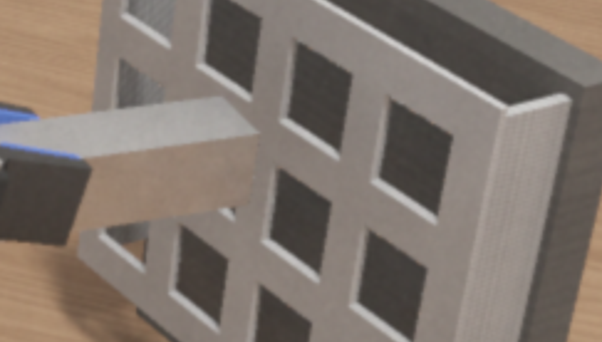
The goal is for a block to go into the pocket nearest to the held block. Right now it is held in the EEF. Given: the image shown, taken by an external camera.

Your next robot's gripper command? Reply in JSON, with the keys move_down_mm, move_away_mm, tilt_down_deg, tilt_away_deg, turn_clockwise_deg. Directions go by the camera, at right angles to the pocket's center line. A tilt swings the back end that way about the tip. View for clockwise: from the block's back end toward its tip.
{"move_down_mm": -7.2, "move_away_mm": -6.1, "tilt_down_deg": 5, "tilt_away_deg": -8, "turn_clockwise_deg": -1}
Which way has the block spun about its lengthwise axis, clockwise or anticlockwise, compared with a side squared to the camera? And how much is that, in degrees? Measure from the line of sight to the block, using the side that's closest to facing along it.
clockwise, 32°
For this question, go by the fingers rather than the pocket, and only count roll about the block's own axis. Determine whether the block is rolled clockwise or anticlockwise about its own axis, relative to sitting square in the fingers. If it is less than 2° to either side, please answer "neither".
clockwise
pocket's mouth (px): (314, 98)
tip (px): (236, 149)
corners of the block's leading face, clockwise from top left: (222, 95), (260, 133), (250, 204), (213, 165)
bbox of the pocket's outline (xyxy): [280, 39, 350, 157]
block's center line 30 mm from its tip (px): (115, 167)
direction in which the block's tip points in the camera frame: [0.91, -0.14, 0.39]
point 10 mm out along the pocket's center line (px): (280, 106)
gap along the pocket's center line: 20 mm
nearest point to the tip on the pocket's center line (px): (244, 114)
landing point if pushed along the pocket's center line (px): (306, 132)
